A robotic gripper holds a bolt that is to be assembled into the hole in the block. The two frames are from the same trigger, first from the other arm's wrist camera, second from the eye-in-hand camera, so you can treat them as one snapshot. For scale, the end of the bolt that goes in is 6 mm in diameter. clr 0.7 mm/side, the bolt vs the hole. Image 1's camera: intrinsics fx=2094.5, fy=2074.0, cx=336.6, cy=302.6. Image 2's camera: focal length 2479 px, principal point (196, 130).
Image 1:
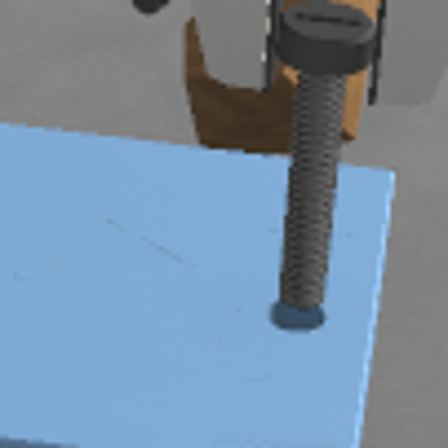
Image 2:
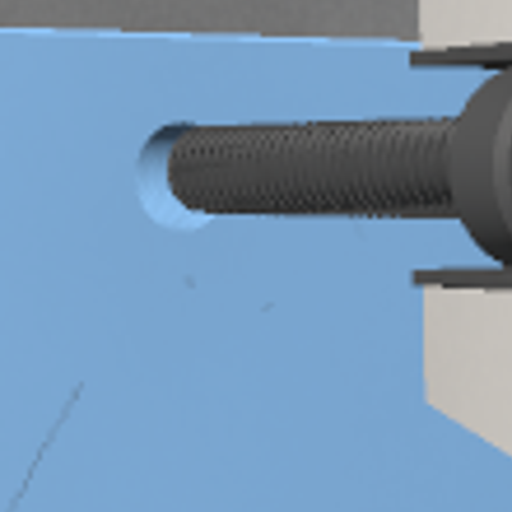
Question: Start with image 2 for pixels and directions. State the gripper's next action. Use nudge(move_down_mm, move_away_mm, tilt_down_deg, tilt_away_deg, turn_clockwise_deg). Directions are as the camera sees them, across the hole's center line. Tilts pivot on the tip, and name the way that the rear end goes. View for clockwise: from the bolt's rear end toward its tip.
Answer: nudge(0.5, 0.2, 0, 0, 0)
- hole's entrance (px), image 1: (295, 315)
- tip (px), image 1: (301, 297)
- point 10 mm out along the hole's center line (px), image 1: (302, 248)
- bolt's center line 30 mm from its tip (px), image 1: (321, 85)
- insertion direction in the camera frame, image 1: [-0.09, 0.83, 0.55]
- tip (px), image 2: (201, 169)
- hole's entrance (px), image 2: (182, 176)
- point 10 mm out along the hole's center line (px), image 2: (264, 176)
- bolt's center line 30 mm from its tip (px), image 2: (483, 167)
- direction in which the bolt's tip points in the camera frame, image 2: [-0.53, 0.02, 0.85]
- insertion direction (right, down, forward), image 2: [-0.53, 0.02, 0.85]
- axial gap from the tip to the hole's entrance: 3 mm
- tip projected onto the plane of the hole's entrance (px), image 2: (180, 170)
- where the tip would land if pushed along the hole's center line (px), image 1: (299, 314)
